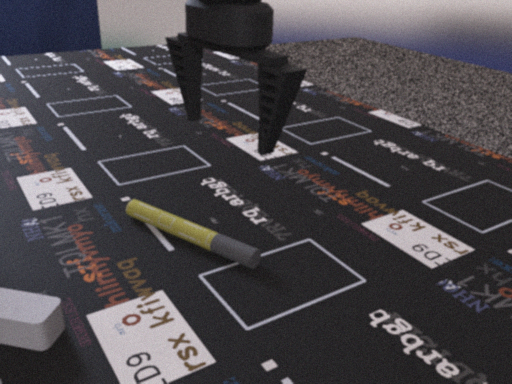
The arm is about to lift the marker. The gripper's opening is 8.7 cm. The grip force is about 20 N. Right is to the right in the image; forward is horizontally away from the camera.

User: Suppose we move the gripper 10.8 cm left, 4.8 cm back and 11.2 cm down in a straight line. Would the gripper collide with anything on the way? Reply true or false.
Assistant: true
